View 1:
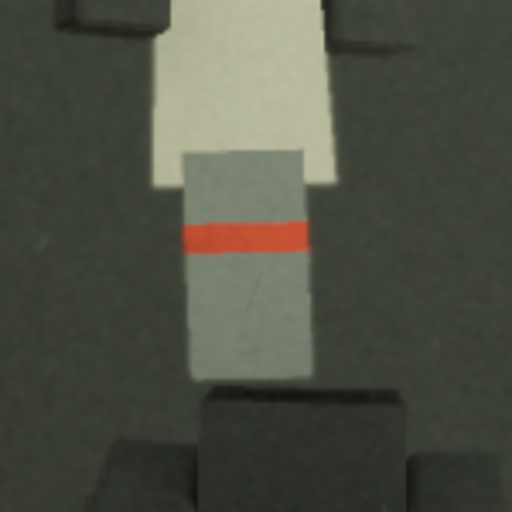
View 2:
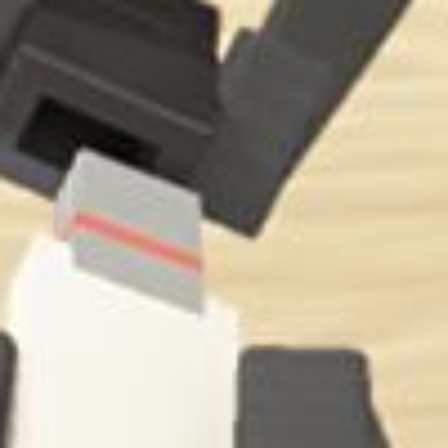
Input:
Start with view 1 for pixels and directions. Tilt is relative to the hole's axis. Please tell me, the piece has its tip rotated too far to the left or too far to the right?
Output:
Too far to the right.
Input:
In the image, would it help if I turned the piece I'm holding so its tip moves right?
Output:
No
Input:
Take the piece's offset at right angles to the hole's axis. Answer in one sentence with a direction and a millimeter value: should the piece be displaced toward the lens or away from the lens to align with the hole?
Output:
It should be displaced 2.1 mm toward the lens.
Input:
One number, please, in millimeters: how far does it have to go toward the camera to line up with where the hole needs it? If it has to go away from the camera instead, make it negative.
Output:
+2.1 mm
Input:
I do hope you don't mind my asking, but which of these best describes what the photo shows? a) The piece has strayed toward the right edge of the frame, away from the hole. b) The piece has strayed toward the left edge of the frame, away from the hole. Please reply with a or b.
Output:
b
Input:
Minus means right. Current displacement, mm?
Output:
4.5 mm
